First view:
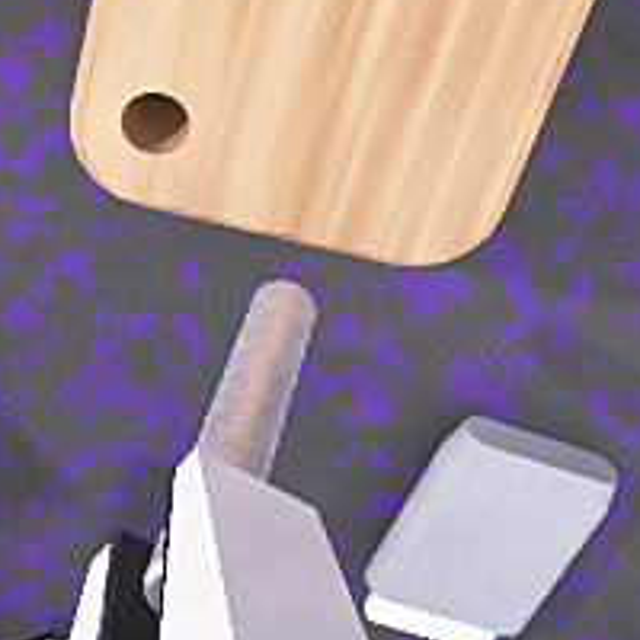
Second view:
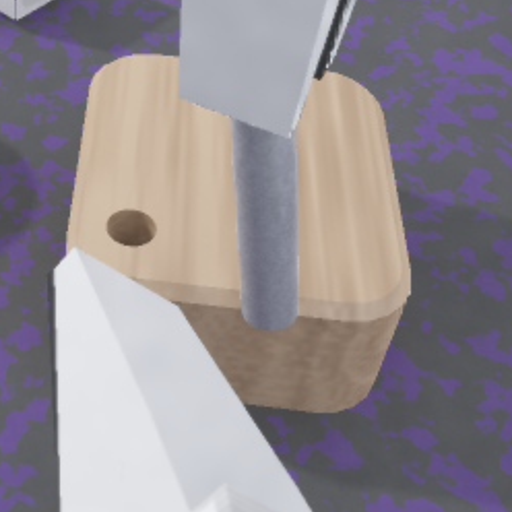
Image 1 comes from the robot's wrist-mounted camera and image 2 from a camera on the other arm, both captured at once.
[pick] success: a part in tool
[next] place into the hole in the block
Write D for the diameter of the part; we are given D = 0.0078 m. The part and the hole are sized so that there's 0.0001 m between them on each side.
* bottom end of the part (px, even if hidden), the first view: (284, 305)
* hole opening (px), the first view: (155, 123)
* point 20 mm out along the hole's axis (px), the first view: (137, 212)
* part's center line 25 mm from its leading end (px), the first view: (242, 428)
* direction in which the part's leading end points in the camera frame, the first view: [0.20, -0.43, 0.88]
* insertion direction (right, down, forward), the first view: [0.03, -0.50, 0.86]
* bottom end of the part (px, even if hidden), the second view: (269, 313)
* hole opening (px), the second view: (131, 227)
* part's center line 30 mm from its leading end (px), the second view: (264, 152)
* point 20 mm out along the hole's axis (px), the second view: (142, 132)
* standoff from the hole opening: 4.3 mm
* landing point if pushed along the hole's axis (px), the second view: (264, 331)
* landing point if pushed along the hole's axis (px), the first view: (285, 285)

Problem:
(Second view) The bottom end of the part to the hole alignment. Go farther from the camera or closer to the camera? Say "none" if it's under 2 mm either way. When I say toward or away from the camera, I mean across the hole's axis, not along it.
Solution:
farther

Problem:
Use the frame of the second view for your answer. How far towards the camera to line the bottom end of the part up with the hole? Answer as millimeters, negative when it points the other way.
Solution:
-15.3

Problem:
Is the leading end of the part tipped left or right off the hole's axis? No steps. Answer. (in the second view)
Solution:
right

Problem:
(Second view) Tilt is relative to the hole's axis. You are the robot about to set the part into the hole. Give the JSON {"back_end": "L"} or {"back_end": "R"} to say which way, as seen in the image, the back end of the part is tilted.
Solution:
{"back_end": "L"}

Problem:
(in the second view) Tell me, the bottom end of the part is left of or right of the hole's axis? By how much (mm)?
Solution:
right, 22.3 mm

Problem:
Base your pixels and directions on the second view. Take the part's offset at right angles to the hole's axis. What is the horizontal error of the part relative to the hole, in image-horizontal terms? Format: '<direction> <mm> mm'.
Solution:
right 22.3 mm

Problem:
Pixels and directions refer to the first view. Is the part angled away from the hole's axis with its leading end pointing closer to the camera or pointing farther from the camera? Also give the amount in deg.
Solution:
farther, 3°

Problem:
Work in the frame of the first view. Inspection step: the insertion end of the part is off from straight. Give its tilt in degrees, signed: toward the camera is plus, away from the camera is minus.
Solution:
-3°

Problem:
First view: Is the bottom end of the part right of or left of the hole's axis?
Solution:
right

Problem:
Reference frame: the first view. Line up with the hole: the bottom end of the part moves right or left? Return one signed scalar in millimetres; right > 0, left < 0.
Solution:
-17.2
